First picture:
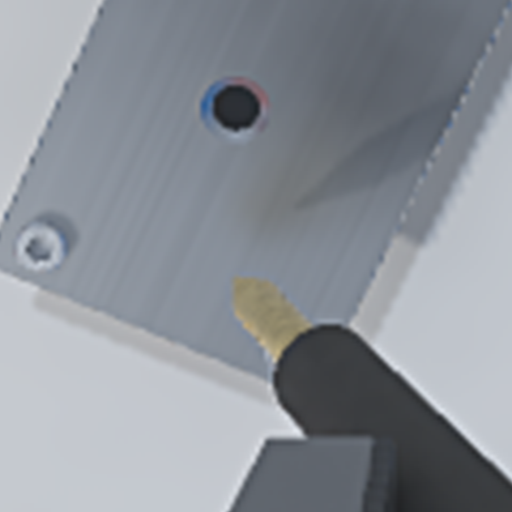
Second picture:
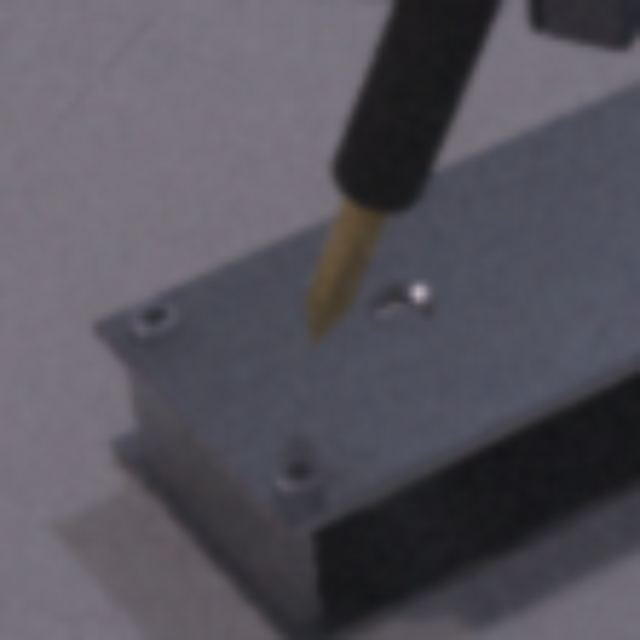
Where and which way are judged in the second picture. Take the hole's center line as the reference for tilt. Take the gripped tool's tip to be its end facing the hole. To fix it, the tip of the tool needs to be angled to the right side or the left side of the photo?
It needs to be angled to the right side.

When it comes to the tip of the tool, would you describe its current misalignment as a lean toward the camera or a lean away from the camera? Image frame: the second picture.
Away

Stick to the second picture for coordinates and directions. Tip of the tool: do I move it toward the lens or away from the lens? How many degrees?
Toward the lens, 12°

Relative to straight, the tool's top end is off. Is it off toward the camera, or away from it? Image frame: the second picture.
toward

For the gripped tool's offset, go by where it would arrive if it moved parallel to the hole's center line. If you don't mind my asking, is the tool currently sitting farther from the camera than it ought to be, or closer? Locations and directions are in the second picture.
closer

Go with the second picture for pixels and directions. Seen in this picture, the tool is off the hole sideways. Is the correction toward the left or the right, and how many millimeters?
Toward the right, 10 mm

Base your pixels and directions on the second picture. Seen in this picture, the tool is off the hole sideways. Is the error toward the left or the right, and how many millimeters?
Toward the left, 10 mm
